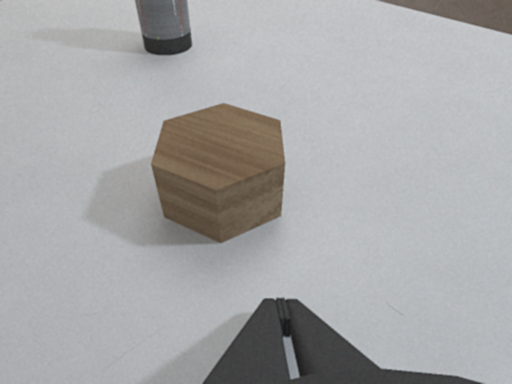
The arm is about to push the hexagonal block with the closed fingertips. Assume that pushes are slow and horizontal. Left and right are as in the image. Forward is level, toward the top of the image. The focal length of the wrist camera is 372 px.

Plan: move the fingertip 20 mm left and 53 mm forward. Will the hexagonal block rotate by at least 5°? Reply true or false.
false

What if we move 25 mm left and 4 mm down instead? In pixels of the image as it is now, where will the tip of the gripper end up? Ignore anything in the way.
(219, 310)
